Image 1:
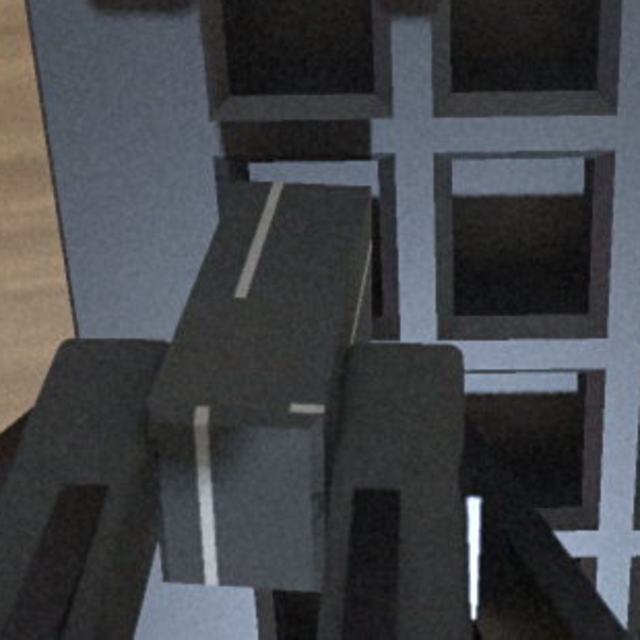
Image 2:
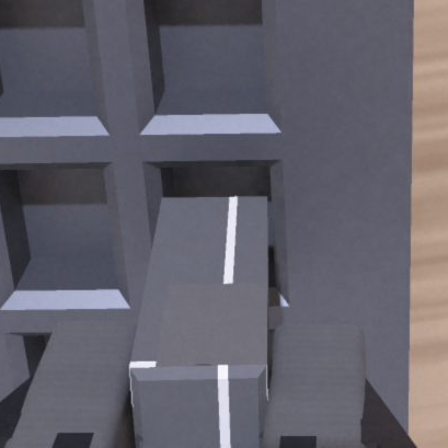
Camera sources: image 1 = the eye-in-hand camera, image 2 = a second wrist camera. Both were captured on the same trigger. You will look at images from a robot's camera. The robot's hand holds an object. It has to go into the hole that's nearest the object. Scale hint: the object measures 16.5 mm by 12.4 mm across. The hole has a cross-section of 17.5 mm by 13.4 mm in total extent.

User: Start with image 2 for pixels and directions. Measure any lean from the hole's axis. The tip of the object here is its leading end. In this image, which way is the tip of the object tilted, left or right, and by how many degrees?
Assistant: Left, 3 degrees
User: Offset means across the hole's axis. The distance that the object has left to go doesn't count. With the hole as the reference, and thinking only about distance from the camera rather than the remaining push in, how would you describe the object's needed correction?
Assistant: Closer to the camera
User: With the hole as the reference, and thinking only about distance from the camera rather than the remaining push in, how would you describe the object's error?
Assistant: Further from the camera than the target
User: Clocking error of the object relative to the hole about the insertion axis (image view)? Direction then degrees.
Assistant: CW 2 deg
